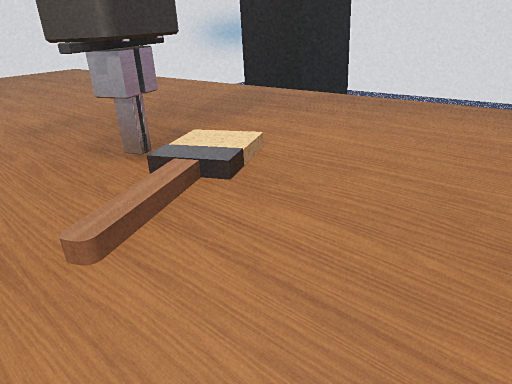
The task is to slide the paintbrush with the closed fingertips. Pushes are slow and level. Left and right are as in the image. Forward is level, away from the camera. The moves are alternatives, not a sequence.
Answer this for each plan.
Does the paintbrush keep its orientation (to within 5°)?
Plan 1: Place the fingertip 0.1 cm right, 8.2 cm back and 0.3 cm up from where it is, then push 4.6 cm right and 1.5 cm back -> No.
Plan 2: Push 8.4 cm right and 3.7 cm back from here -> No.
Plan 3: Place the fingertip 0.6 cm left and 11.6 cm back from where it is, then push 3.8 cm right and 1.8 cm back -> No.
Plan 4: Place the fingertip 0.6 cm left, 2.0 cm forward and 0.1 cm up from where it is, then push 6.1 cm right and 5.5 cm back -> No.
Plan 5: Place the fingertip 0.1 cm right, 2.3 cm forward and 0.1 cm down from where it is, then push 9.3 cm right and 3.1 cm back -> No.
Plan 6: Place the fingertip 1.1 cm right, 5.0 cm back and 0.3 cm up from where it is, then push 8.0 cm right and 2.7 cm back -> No.
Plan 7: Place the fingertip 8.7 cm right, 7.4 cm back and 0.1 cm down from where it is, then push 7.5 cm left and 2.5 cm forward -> No.
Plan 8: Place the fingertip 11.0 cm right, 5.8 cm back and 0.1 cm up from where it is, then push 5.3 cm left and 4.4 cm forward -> No.
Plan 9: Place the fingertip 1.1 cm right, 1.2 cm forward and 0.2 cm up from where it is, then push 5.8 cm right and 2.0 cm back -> No.
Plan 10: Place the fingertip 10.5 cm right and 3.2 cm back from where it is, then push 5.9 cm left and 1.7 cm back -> No.
